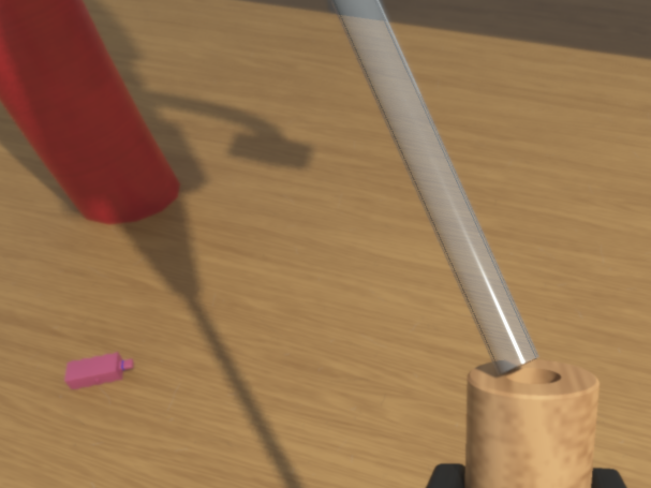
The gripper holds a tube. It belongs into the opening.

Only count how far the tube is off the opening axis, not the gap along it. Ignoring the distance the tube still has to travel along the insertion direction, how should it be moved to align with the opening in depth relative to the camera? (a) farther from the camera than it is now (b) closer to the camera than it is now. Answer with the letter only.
a
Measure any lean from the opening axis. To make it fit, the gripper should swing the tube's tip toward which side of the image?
Left
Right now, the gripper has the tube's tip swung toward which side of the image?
Right
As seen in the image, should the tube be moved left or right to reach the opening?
Right
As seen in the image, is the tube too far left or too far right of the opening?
Too far left
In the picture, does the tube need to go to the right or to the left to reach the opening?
It needs to go to the right.
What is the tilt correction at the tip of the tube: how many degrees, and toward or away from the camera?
18° away from the camera
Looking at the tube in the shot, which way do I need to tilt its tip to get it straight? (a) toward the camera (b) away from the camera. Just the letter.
b
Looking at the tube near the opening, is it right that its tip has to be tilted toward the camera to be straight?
No
